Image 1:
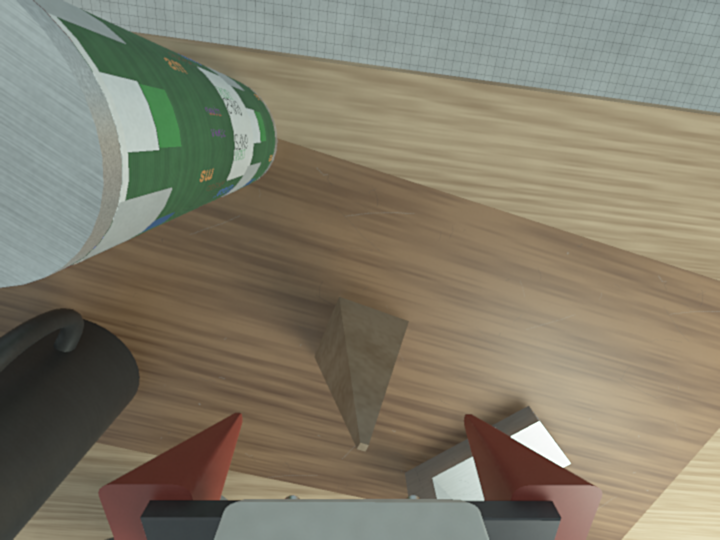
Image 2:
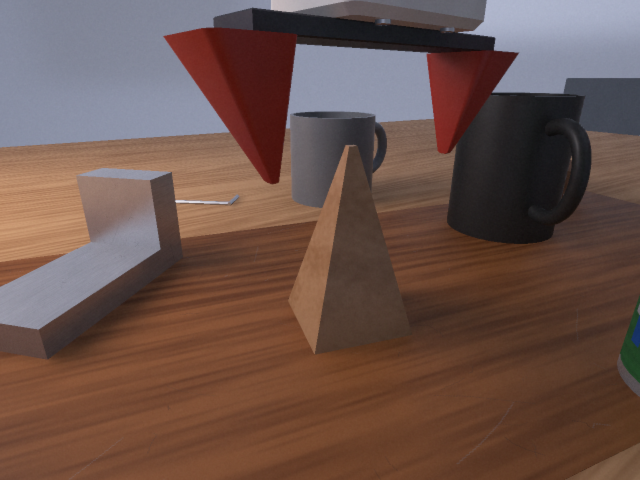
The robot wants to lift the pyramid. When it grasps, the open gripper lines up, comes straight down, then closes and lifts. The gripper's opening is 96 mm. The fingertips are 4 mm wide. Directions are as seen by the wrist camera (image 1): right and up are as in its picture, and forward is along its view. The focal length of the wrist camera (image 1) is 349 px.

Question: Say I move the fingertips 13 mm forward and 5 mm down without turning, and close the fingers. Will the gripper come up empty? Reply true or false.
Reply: false

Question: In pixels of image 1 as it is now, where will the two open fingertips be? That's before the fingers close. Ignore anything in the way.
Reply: (250, 416) and (455, 417)
